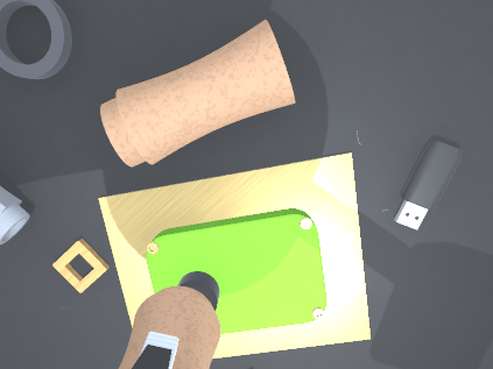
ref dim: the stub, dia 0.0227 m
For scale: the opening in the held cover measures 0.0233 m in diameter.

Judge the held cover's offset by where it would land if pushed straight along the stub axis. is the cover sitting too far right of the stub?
no
